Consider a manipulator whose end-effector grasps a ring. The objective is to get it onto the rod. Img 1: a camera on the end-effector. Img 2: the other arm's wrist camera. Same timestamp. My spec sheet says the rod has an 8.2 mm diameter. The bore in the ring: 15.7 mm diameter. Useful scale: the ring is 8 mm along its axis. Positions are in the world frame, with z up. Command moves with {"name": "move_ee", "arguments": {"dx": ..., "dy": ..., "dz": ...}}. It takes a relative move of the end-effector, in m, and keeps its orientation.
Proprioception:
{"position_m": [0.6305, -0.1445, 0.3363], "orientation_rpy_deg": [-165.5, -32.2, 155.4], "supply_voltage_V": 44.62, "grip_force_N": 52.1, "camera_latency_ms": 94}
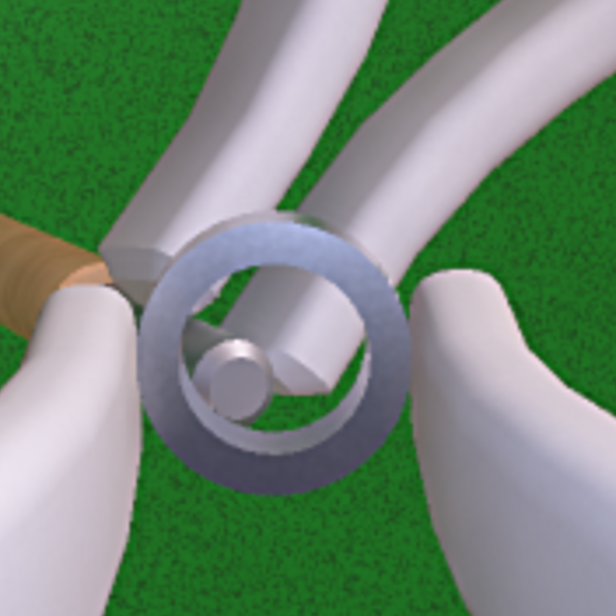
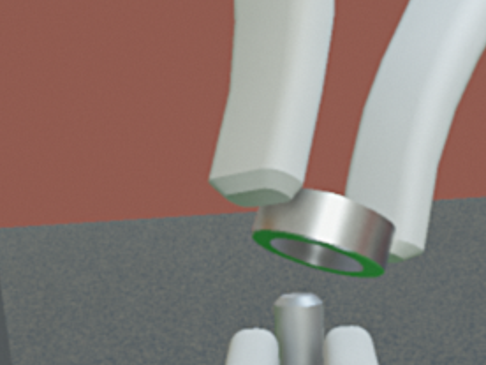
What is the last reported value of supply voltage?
44.62 V

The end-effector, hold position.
{"name": "move_ee", "arguments": {"dx": 0.0000, "dy": 0.0000, "dz": 0.0000}}
